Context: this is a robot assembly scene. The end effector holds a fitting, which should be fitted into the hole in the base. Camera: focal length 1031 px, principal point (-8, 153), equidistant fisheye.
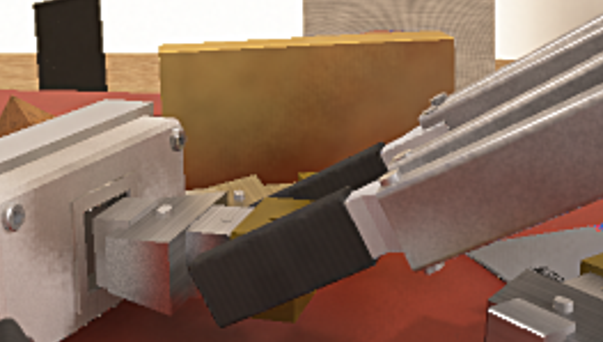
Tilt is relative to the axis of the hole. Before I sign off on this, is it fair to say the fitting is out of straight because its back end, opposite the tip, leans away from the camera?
Yes
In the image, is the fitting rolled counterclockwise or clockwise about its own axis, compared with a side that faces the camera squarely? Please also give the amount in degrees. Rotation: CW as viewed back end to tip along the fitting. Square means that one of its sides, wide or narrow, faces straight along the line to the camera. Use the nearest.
counterclockwise, 21°
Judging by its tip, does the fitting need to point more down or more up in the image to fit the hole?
up
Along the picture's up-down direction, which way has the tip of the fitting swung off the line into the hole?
Downward
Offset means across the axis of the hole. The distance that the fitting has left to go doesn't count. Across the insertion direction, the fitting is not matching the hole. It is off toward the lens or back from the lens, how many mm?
Toward the lens, 3 mm.
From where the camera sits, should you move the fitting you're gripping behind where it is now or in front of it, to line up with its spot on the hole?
Behind
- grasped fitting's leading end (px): (109, 240)
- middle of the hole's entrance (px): (110, 241)
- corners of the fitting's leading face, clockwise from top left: (92, 218), (121, 198), (124, 261), (96, 284)
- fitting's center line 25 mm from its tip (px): (199, 249)
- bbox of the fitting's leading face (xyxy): [92, 198, 124, 284]
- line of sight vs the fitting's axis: 65°
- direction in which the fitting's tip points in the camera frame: [-0.85, -0.05, 0.52]
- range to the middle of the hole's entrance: 27.0 cm
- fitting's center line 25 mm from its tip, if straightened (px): (194, 253)
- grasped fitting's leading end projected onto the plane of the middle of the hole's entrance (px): (104, 240)
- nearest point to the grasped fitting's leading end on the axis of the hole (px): (114, 241)
